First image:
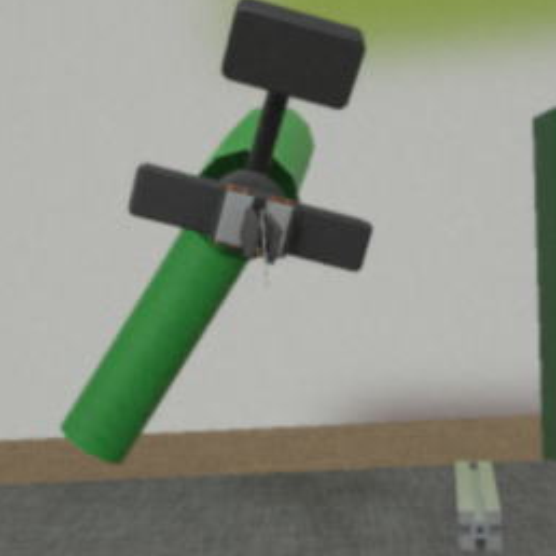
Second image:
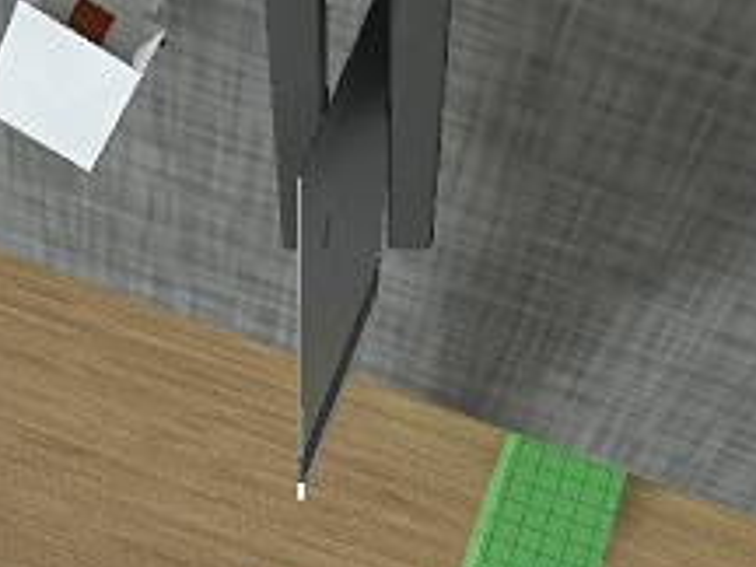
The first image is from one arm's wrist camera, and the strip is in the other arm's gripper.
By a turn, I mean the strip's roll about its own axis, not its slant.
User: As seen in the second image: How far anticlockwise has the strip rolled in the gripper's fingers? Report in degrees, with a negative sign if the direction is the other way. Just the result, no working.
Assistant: -18.8
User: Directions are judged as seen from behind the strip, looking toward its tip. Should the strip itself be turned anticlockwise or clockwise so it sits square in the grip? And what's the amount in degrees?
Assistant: 18.8° anticlockwise
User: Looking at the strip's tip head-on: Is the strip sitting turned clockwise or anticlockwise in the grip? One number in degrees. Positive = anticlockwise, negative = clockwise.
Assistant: 18.8
